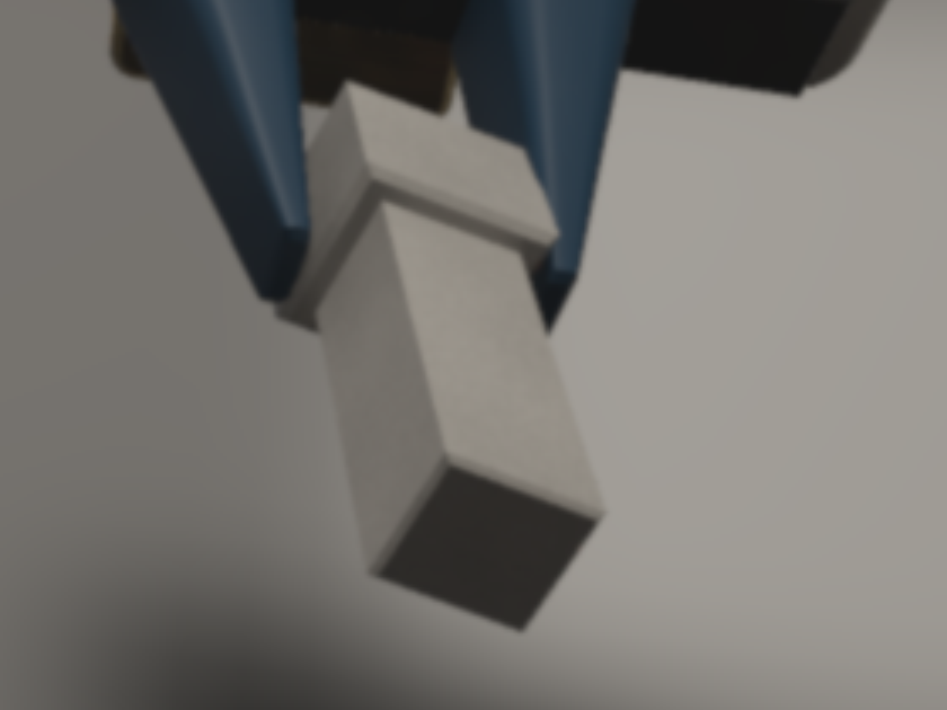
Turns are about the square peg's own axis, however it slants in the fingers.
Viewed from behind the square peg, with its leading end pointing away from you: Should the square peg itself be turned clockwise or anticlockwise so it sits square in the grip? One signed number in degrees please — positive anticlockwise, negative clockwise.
-13
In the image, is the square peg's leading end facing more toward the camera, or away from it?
Toward
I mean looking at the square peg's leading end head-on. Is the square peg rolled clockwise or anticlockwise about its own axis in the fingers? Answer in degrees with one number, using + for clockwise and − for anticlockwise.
13
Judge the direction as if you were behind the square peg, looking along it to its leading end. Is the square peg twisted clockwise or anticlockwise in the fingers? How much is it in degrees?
Anticlockwise, 13 degrees
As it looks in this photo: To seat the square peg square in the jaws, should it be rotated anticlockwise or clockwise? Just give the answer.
Anticlockwise
